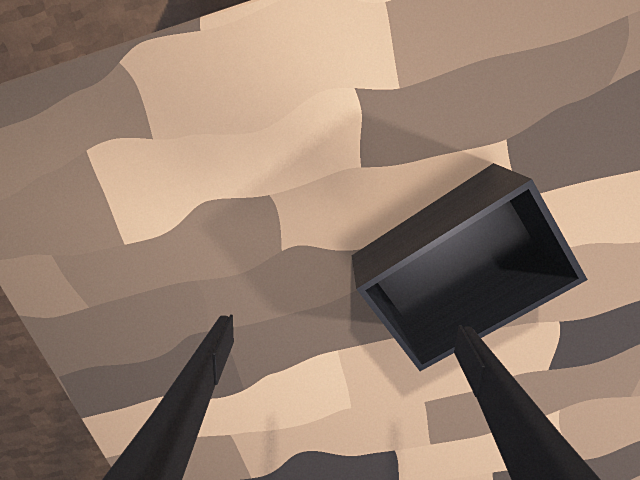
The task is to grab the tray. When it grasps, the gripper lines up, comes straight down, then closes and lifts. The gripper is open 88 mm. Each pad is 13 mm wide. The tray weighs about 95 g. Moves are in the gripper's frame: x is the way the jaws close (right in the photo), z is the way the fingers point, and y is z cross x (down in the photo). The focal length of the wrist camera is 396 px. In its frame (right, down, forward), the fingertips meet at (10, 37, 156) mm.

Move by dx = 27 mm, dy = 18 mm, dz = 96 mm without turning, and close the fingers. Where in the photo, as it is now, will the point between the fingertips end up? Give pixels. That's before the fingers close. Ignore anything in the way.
(379, 274)

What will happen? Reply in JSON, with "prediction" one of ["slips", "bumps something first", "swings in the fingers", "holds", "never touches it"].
{"prediction": "holds"}

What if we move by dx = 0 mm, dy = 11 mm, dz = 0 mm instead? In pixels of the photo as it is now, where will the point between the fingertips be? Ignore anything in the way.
(342, 356)

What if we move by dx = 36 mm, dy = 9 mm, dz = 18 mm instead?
(422, 331)

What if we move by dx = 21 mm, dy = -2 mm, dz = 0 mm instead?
(398, 330)

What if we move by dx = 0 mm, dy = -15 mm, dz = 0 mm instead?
(346, 300)
